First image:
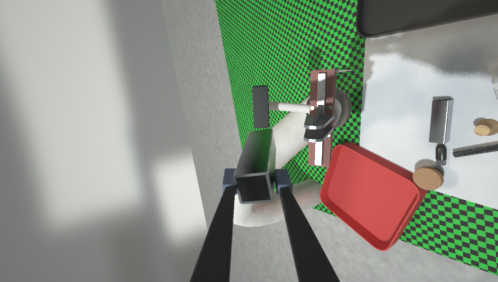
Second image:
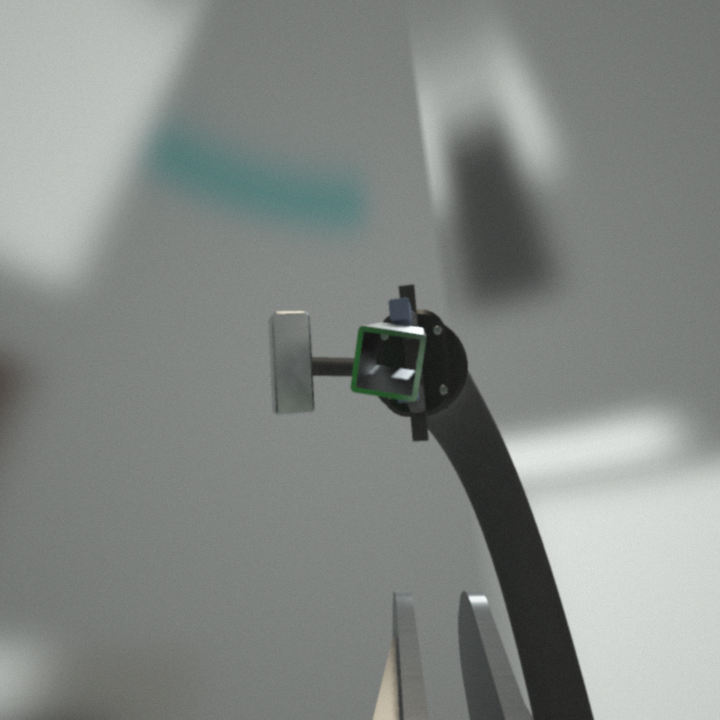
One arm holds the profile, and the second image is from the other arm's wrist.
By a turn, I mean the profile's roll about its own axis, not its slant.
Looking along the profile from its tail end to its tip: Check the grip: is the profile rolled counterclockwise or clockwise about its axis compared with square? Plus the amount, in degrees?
Counterclockwise, 14°

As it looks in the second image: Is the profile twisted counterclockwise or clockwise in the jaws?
Clockwise

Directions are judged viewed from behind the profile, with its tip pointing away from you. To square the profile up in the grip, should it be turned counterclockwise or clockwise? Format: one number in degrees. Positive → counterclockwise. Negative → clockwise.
-14

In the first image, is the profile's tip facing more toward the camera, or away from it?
Away
